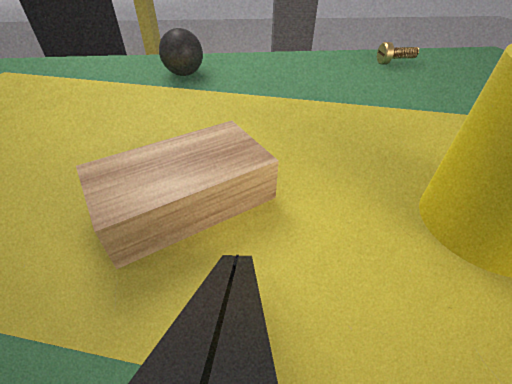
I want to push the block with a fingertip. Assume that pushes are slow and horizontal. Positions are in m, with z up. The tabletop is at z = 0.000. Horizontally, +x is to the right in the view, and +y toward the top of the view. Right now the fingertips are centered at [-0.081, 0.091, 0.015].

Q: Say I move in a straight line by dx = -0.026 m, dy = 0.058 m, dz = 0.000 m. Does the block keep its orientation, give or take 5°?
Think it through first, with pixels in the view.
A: The push goes from [237, 263] to [203, 191].
In the view, it goes mostly up.
The center of mass is at [183, 183].
The push's line passes right of the center of mass.
Pushing up, right of the center of mass, turns it counterclockwise.
Answer: No.

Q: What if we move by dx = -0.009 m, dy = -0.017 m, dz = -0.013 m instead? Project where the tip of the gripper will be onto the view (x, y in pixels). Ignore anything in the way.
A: [220, 305]

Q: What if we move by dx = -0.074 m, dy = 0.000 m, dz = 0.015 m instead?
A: [88, 246]

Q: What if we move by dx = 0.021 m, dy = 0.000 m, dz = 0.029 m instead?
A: [280, 228]

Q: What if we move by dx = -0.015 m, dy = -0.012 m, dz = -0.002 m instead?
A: [207, 286]
